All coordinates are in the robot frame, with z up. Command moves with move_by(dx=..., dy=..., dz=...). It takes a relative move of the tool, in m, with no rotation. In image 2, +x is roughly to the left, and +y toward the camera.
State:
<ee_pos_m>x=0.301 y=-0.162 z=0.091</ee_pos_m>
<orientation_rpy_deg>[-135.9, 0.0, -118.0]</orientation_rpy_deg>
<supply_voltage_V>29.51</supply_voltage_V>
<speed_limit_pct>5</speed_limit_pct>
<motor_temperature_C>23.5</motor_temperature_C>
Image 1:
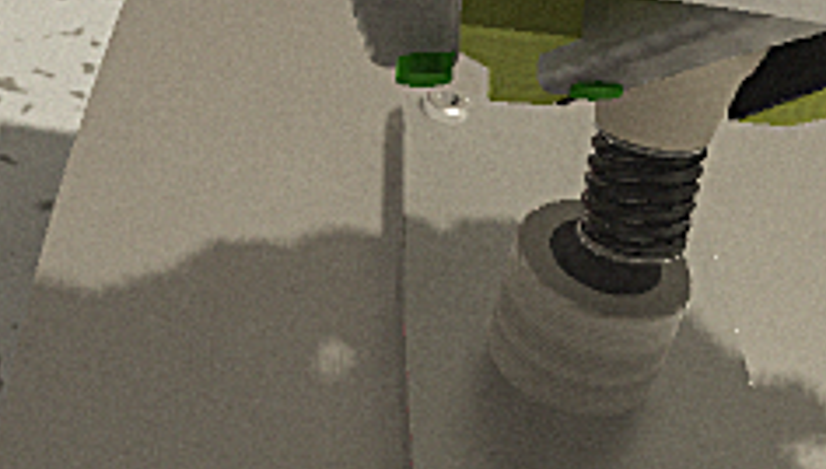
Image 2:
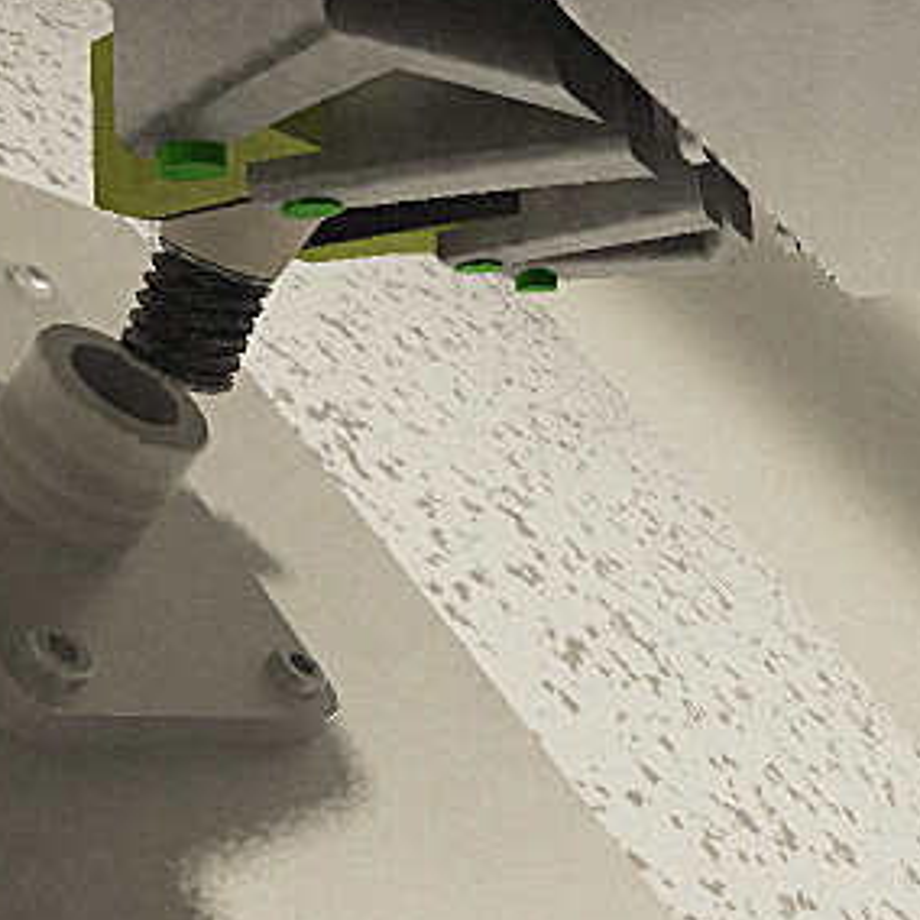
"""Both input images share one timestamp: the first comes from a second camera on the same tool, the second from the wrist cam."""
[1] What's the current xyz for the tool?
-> x=0.301 y=-0.162 z=0.091
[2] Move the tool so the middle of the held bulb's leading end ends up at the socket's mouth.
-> move_by(dx=0.003, dy=-0.002, dz=-0.005)
